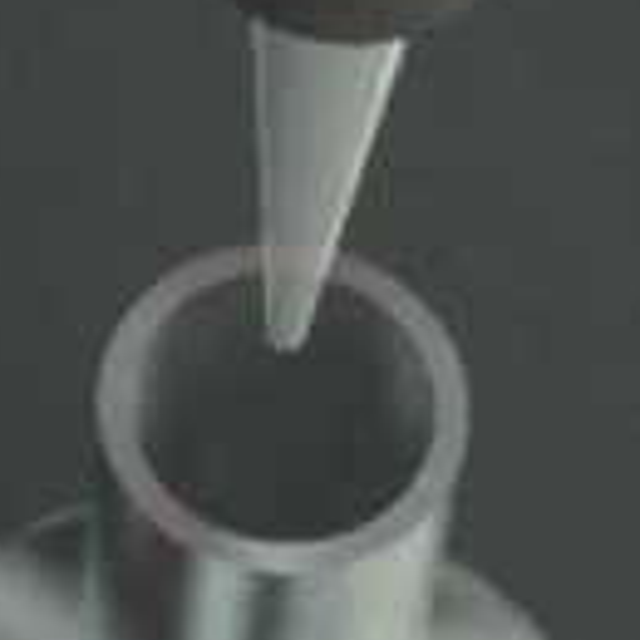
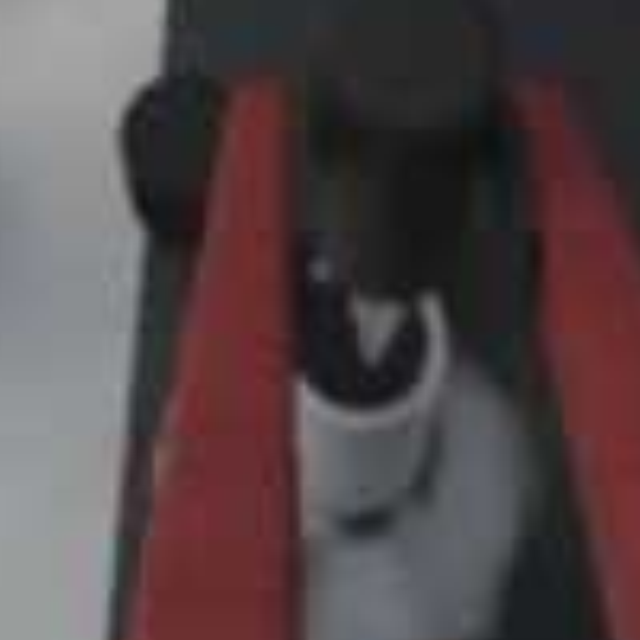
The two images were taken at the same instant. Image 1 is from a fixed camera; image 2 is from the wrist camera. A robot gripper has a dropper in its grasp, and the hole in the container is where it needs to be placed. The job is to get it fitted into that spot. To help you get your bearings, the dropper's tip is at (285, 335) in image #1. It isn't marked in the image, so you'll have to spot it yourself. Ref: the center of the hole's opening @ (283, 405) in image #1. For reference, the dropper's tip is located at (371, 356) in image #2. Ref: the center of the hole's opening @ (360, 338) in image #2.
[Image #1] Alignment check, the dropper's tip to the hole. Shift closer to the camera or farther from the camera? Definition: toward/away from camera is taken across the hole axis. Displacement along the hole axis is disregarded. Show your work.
Image #1: tip at (285, 335), hole at (283, 405)
Image #2: tip at (371, 356), hole at (360, 338)
Let g be the gap along the axis, d the offset away from image #1's camera, and s the offset to the right in image #1
s ≈ -0.4 mm
In image #1 it looks 3.8 mm out along the axis: 0.46 g + 0.89 d = 3.8
In image #2 it looks -1.8 mm out along the axis: 0.28 g - 0.89 d - 0.35 s = -1.8
Solving: g = 2.5 mm, d = 3.0 mm
=> closer
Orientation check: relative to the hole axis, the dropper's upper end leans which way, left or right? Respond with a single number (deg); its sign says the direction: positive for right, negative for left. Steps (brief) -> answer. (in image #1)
Tip at (285, 335)
30 mm back along its center line: (325, 53)
If it were straight, that would be at (324, 53)
The difference has a component of 1.8 px right
At about 20.34 px/mm, that's 1.8 / 20.34 = 0.1 mm
Its upper end leans asin(0.1 / 30) = 0° that way
=> 0
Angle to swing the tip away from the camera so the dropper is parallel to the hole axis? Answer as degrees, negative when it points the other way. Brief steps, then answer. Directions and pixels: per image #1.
If it were straight, the dropper would be seen about 28° from end-on
It's seen about 28° from end-on
Its upper end leans 28 - 28 = 0°
=> 0
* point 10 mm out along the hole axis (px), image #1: (295, 319)
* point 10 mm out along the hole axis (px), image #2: (363, 311)
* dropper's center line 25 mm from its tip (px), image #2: (380, 287)
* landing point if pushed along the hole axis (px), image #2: (370, 362)
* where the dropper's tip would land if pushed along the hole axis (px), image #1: (282, 356)
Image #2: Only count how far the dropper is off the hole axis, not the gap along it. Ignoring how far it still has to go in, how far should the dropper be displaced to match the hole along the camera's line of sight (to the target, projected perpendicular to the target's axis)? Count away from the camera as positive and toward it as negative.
+2.6 mm
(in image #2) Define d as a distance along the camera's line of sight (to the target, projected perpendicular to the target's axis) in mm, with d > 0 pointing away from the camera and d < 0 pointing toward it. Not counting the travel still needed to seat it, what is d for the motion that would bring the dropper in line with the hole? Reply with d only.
2.6
